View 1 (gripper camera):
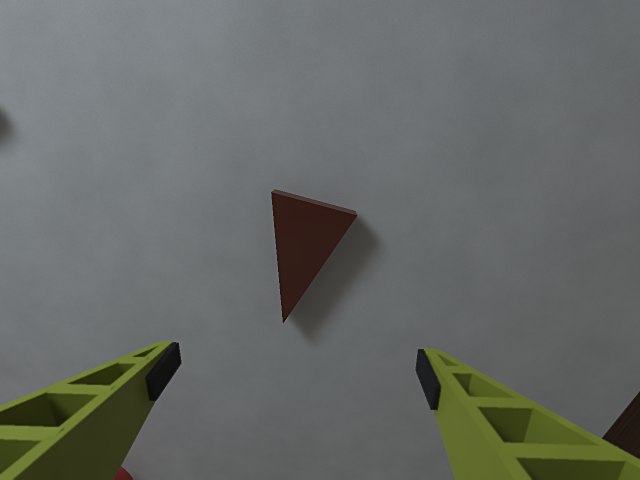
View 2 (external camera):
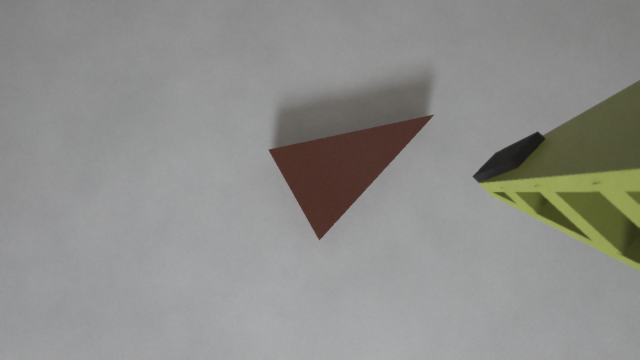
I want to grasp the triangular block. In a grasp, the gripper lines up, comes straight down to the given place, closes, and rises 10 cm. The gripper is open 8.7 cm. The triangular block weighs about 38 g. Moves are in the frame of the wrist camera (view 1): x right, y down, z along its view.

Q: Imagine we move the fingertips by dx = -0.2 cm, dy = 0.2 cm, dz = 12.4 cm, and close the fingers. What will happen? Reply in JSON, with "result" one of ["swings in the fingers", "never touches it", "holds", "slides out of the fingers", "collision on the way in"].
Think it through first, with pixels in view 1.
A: Open fingertips: [250, 296] and [363, 298]
Their height above the table: 0.4 cm
Way in: clear.
The fingers overlap it by 1.1 cm from their tips.
Width at the pads: 1.3 cm
Once gripped, the pads press on it about 15° from head-on.
Weight: about 38 g
Center of mass: [303, 244], 4.6 cm horizontally from the middle of where it's gripped
The pads can hold that.
Answer: {"result": "holds"}
